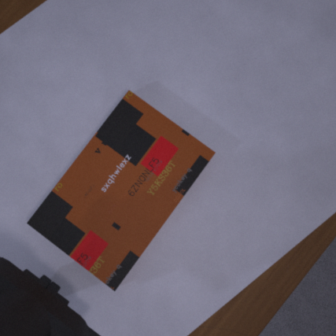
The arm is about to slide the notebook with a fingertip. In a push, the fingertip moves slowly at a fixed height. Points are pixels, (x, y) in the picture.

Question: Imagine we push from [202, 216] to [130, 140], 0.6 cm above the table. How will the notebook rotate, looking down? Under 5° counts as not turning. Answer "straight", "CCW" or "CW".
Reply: CCW
